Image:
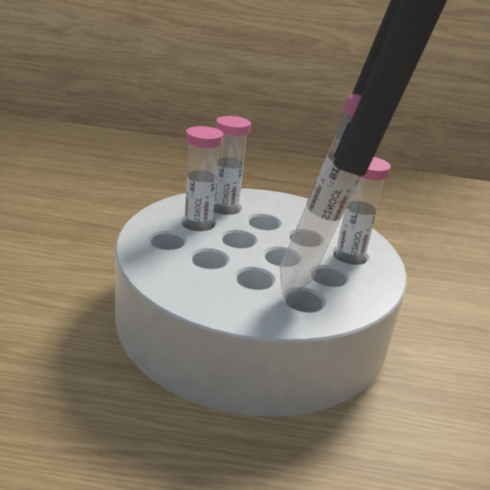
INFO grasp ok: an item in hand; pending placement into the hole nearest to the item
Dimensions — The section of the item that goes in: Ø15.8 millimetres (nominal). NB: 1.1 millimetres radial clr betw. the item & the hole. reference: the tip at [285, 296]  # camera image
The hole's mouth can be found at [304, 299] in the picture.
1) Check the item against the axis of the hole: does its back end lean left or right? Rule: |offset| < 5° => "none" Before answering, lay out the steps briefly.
Tip at [285, 296]
50 mm back along its center line: [326, 204]
If it were straight, that would be at [302, 199]
The difference has a component of 24.9 px right
At about 2.4 px/mm, that's 24.9 / 2.4 = 10.4 mm
Its back end leans asin(10.4 / 50) = 12° that way, so its tip points left
Answer: right
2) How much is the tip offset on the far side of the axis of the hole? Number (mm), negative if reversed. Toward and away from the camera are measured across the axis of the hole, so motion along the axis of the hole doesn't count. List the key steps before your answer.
Tip at [285, 296], hole at [304, 299]
Gap along the axis ≈ 1.6 mm
Pushed straight in, it lands at [285, 299]
Its miss has a component of 3.5 px closer to the camera
Scale that way ≈ 1.21 px/mm
Offset = 3.5 / 1.21 = 2.9 mm
Answer: -2.9
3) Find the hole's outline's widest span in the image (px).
39 px
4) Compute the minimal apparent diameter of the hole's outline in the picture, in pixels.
22 px
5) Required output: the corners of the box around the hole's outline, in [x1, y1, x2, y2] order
[285, 288, 323, 311]
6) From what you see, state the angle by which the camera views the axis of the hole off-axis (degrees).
56°
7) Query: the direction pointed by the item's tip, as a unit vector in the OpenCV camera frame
[-0.31, 0.82, 0.49]
